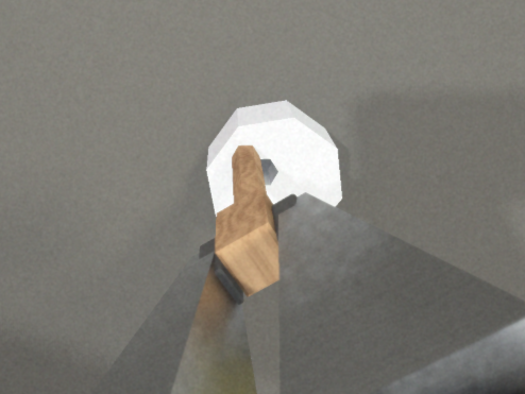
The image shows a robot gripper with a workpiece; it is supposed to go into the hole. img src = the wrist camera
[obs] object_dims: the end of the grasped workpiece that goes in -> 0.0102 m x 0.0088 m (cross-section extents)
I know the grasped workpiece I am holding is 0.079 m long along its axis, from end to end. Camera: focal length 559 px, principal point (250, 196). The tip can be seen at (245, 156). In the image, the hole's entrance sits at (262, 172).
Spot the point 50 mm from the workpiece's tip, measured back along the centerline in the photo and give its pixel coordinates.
(252, 212)
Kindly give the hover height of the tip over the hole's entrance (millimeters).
0.2 mm
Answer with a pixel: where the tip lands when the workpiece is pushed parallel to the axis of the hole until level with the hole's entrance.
(245, 156)
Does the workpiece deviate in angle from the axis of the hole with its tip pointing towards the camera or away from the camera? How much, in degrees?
Away, 1°
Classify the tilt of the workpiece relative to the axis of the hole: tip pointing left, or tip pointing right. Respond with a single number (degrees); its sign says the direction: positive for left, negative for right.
0
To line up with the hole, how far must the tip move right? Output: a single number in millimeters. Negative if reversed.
5.2
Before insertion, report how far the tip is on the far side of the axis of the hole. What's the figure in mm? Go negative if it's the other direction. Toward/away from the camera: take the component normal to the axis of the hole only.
-7.1
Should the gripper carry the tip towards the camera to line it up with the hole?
No
